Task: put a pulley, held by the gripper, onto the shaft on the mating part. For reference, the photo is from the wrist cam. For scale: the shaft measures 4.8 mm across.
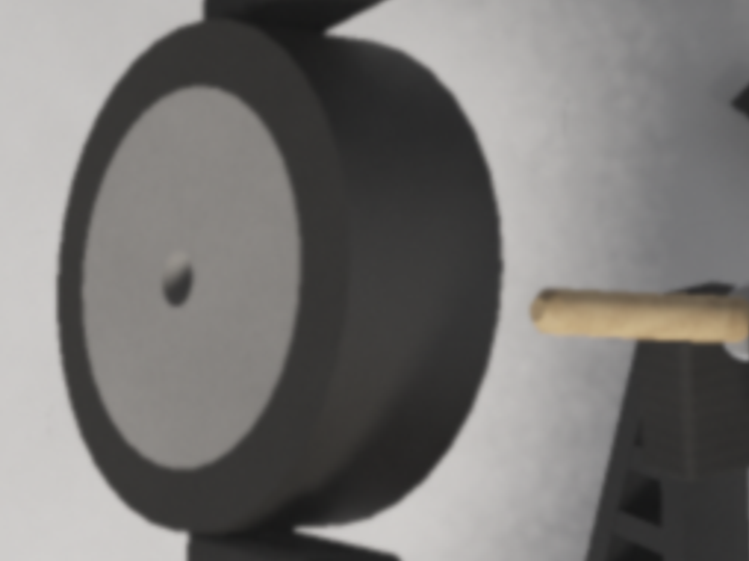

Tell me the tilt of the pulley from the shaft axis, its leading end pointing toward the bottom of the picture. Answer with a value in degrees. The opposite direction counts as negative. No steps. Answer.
0
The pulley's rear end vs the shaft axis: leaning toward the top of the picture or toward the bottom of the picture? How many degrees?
0°
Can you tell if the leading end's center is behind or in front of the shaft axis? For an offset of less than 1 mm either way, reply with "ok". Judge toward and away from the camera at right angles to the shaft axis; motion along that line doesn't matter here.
in front
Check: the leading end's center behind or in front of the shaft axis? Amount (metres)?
in front, 0.0021 m
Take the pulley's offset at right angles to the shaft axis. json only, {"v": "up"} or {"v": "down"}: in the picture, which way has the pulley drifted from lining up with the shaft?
{"v": "up"}
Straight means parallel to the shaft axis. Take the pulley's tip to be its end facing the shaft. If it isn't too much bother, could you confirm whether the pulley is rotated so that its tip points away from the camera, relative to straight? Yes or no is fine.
Yes
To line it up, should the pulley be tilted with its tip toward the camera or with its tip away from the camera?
Tilt it 12° with its tip toward the camera.
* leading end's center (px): (319, 286)
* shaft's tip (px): (537, 310)
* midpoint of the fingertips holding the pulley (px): (245, 284)
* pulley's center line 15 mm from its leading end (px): (191, 280)
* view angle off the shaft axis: 54°
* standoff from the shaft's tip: 0.0257 m
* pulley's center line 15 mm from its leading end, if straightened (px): (175, 279)
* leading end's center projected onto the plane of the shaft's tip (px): (551, 297)
